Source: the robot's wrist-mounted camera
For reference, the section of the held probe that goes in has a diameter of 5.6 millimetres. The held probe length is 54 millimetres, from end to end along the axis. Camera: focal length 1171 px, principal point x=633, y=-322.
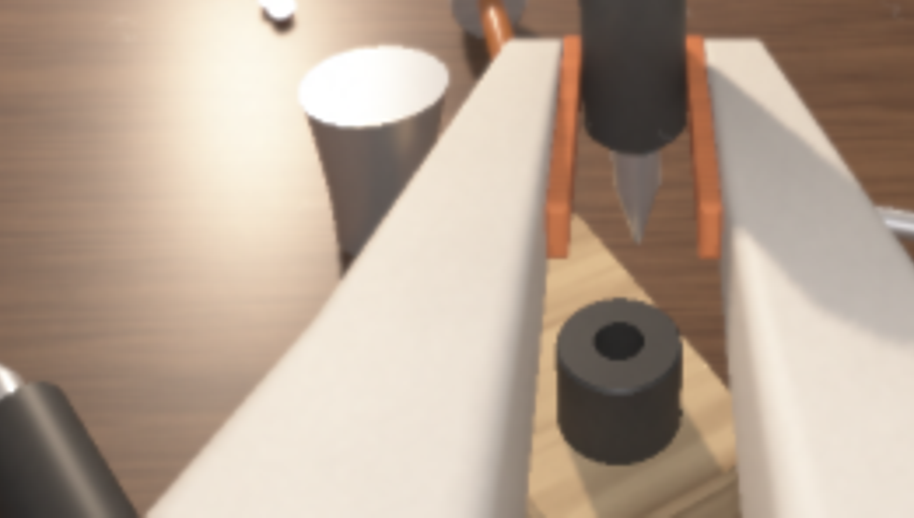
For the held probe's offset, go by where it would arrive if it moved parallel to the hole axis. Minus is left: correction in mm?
-2.3 mm
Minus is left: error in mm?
2.3 mm
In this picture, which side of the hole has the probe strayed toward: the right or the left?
It has strayed toward the right.
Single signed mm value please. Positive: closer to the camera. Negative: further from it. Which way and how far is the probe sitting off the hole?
1.7
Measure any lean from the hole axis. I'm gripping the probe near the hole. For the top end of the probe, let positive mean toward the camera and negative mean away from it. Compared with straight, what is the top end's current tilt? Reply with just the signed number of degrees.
3
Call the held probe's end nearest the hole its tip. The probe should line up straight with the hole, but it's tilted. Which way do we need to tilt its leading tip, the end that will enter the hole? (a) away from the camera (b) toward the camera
b
